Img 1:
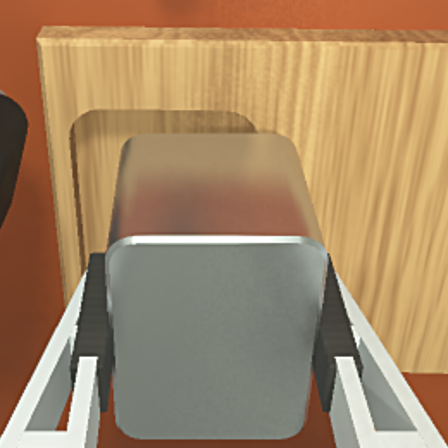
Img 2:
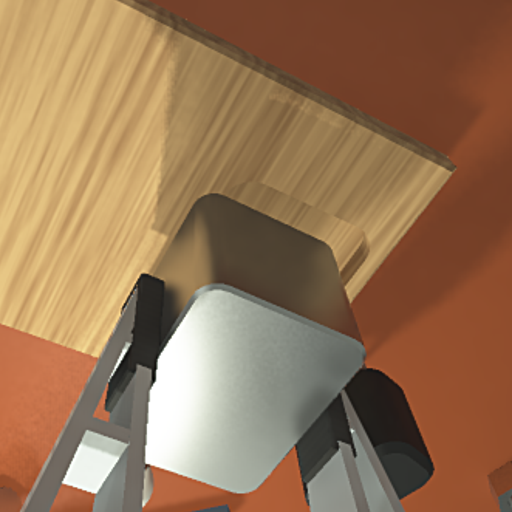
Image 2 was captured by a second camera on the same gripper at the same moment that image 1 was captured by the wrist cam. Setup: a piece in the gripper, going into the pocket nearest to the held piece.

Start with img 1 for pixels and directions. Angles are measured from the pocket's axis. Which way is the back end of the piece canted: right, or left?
It's canted right.
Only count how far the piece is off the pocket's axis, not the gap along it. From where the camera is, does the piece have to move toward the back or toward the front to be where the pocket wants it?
back
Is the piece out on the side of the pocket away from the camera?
No
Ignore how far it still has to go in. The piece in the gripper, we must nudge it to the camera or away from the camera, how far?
Away from the camera, 2 mm.
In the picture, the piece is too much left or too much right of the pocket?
Too much right
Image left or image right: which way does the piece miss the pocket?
Image right
